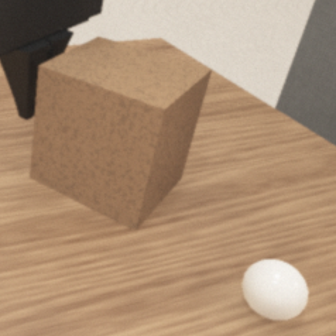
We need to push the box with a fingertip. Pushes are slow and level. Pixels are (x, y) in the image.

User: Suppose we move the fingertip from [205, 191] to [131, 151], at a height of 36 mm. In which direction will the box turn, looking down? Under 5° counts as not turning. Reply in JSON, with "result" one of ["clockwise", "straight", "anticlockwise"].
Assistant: {"result": "straight"}
